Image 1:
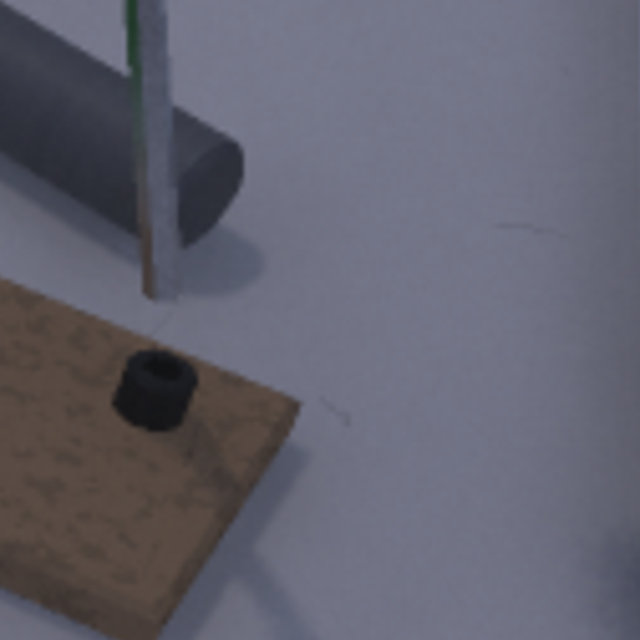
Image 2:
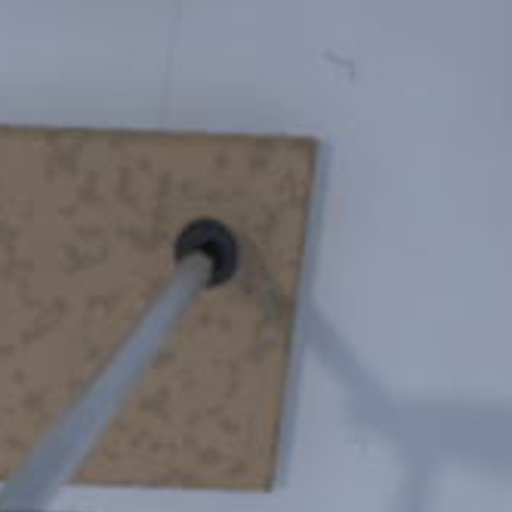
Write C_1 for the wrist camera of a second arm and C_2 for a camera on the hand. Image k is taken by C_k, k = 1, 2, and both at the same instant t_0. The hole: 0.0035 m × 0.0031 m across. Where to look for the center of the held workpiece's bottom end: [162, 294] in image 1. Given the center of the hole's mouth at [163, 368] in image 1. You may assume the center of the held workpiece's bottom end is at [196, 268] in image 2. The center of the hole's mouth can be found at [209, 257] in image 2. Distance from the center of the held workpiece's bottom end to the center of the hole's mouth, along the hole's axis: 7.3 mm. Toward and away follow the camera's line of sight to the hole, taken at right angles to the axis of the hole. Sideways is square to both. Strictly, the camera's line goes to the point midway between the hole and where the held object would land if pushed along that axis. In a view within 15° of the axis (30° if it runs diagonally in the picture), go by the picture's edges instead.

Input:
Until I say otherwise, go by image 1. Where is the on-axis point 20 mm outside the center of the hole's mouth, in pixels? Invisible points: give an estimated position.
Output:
[229, 190]

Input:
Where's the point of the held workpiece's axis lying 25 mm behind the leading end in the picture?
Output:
[148, 53]

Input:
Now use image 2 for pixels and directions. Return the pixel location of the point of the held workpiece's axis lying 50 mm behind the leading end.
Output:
[64, 443]

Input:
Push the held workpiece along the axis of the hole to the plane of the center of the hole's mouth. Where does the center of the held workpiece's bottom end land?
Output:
[187, 255]

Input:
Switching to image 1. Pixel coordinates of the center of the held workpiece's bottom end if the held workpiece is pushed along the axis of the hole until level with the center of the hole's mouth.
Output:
[139, 357]

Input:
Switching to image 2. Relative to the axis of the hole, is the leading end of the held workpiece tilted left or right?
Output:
right

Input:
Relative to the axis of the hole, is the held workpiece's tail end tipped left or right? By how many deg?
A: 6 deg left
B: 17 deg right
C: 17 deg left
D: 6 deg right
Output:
C

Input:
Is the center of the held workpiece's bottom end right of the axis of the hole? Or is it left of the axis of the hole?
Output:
left

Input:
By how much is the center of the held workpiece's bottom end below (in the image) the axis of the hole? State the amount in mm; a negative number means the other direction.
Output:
-0.2

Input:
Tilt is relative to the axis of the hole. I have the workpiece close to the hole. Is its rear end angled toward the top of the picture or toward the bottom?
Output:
Bottom

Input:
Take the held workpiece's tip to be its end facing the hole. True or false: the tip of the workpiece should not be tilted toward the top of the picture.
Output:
True
